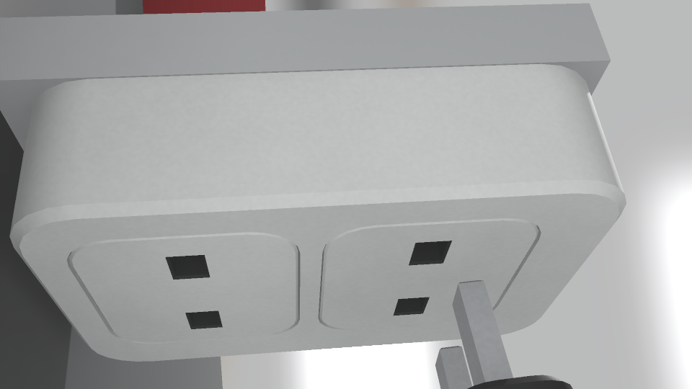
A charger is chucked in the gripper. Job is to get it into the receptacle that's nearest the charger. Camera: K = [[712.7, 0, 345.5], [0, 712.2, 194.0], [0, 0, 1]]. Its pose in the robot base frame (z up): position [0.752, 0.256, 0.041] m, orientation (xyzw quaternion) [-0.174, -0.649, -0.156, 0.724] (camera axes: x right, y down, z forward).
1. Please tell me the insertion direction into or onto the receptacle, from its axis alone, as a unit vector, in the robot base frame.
[-0.85, -0.53, 0.00]
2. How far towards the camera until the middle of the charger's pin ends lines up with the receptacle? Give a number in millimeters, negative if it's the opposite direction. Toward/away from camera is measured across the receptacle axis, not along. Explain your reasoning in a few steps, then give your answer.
Tip at (456, 324), receptacle at (419, 282)
Gap along the axis ≈ 8.1 mm
Pushed straight in, it lands at (448, 279)
Its miss has a component of 2.4 px further from the camera
Scale that way ≈ 2.29 px/mm
Offset = 2.4 / 2.29 = 1.0 mm
So: 1.0
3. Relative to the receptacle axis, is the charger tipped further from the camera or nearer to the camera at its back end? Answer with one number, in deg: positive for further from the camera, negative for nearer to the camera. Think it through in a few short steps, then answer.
If it were straight, the charger would be seen about 71° from end-on
It's seen about 64° from end-on
Its back end leans 71 - 64 = 7° nearer to the camera, so its tip points further from the camera
So: -7
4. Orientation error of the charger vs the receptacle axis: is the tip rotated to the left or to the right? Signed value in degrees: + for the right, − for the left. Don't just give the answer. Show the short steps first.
Tip at (456, 324)
10 mm back along its center line: (471, 380)
If it were straight, that would be at (467, 383)
The difference has a component of 4.4 px to the right
At about 6.35 px/mm, that's 4.4 / 6.35 = 0.7 mm
Its back end leans asin(0.7 / 10) = 4° that way, so its tip points to the left
So: -4
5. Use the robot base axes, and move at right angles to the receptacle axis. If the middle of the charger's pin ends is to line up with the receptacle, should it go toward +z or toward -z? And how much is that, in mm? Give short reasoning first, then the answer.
Move to the right ≈ -4.9 mm, along [0.12, -0.19, 0.97]
Move further from the camera ≈ -1.0 mm, along [-0.51, 0.83, 0.23]
z: -4.9 × 0.97 + -1.0 × 0.23 = -5.0 mm
So: -z, 5.0 mm
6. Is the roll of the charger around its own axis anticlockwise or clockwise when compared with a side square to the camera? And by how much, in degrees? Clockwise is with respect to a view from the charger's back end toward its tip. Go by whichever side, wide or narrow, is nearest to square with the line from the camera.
clockwise, 15 degrees
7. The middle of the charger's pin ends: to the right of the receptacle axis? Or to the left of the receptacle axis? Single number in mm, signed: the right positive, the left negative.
4.9
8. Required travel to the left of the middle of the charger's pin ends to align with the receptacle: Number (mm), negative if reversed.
4.9
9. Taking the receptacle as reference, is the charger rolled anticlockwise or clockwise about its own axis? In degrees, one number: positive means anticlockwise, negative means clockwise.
1
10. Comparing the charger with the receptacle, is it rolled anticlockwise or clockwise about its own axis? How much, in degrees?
anticlockwise, 1 degree
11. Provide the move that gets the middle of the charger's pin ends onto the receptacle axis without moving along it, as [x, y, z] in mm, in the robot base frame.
[-0.1, 0.1, -5.0]
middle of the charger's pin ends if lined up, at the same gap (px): (426, 326)
